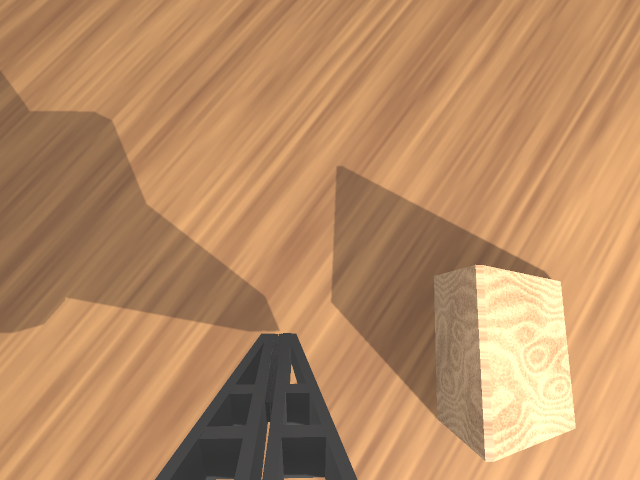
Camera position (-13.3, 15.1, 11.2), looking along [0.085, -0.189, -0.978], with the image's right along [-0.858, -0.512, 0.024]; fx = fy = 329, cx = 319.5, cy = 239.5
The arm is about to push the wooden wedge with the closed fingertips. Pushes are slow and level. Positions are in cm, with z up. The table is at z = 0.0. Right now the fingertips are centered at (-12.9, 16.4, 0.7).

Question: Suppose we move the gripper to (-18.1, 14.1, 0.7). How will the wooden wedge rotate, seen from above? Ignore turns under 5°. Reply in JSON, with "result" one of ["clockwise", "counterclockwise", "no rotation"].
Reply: {"result": "counterclockwise"}

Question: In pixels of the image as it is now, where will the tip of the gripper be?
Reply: (466, 363)

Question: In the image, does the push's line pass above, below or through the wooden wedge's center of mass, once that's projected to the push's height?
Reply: Below it
